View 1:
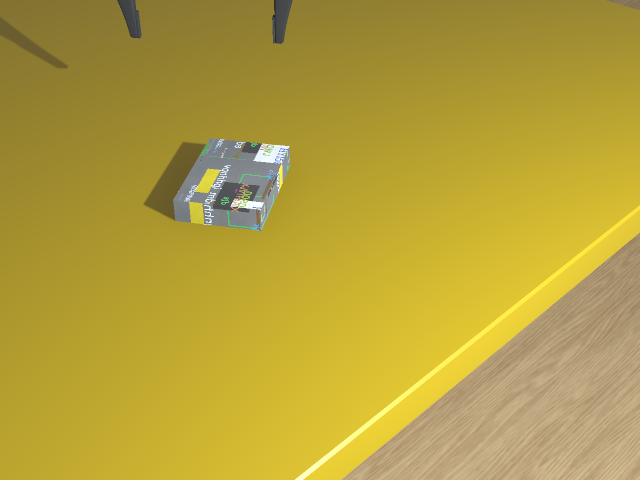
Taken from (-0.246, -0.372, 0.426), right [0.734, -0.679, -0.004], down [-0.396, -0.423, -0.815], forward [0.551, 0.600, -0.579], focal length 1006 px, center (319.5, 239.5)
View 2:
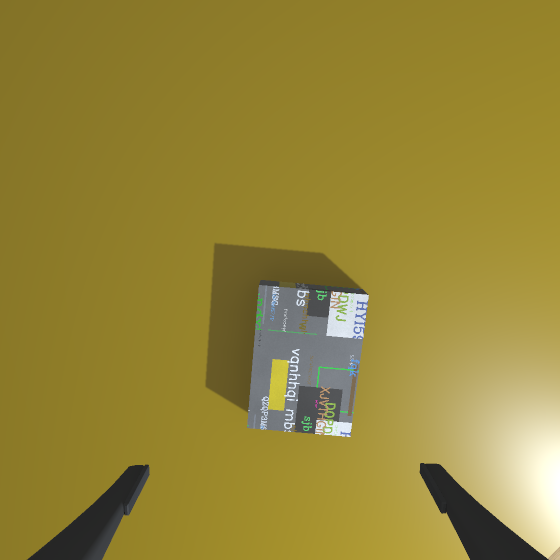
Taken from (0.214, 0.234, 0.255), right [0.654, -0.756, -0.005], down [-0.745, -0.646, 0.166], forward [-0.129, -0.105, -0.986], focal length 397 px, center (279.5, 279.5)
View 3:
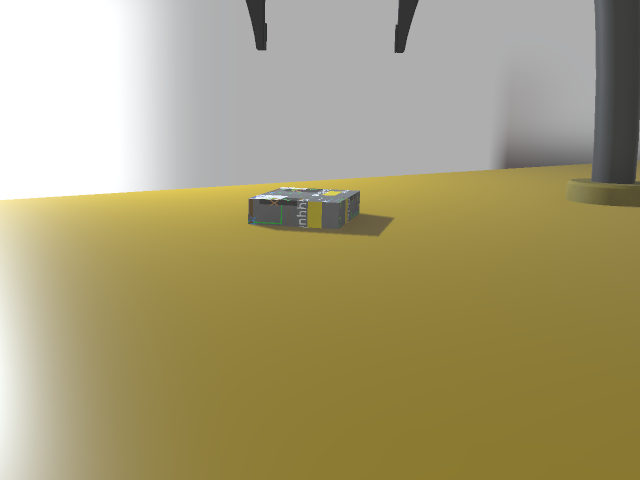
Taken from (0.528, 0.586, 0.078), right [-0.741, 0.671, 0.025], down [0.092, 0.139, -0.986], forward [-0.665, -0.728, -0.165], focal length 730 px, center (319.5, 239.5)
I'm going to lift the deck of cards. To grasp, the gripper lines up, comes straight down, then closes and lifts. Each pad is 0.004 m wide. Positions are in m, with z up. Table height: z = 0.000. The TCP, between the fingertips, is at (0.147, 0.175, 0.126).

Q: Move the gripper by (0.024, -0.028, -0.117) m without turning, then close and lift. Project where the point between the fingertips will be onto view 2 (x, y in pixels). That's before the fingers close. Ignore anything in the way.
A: (339, 354)

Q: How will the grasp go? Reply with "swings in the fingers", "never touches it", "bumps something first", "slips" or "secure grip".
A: bumps something first
